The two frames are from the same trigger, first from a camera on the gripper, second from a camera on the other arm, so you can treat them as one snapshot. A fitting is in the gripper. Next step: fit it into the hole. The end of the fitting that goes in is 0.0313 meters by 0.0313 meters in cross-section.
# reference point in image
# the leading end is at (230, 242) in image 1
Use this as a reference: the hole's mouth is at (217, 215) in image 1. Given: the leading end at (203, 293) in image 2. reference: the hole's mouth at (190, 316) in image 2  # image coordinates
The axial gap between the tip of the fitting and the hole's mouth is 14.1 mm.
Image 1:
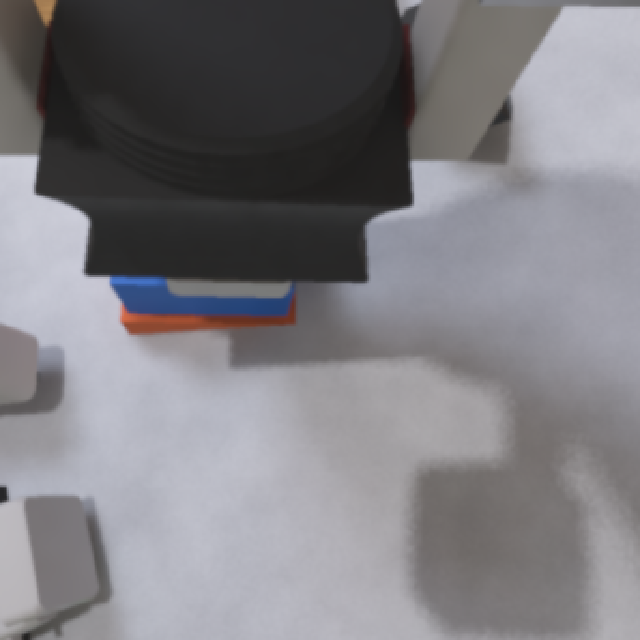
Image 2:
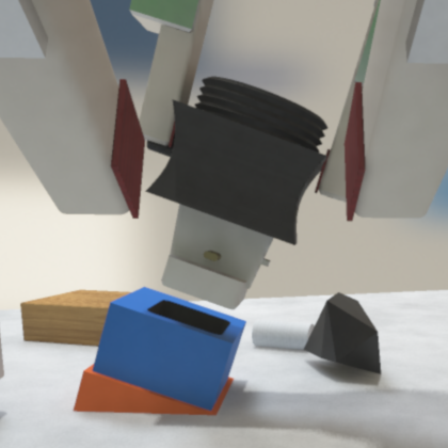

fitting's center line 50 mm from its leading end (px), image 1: (230, 131)
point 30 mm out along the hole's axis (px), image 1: (212, 163)
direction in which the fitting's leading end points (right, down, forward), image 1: [-0.05, 0.33, 0.94]
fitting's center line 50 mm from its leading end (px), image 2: (242, 174)
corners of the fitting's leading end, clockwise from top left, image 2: (160, 284), (177, 278), (241, 301), (233, 310)
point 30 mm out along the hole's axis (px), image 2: (210, 250)
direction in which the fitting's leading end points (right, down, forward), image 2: [-0.33, 0.92, 0.20]
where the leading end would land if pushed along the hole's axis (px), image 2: (193, 325)
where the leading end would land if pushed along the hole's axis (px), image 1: (231, 261)
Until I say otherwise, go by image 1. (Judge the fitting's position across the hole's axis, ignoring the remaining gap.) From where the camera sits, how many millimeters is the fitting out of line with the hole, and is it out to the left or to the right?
3 mm, to the right
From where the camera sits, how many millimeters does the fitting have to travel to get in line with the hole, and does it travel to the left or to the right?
3 mm, to the left
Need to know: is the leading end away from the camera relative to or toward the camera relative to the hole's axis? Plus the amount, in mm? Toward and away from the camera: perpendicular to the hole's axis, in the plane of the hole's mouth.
toward, 15 mm
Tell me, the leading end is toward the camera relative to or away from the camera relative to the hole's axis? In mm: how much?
toward, 15 mm
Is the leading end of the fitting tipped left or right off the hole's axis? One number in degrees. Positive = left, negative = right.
1
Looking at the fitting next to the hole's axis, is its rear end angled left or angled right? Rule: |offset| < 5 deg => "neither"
neither
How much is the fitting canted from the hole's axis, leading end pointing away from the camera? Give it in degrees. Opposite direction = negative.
-2
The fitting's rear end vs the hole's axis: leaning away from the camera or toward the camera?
away
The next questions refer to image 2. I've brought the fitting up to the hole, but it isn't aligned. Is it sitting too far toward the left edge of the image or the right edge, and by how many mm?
The right edge, 2 mm
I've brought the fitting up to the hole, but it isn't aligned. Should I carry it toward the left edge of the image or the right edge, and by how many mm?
The left edge, 2 mm
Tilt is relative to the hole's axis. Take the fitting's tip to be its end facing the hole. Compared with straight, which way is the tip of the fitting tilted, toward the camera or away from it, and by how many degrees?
Toward the camera, 2°
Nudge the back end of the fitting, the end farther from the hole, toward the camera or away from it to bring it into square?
Toward the camera
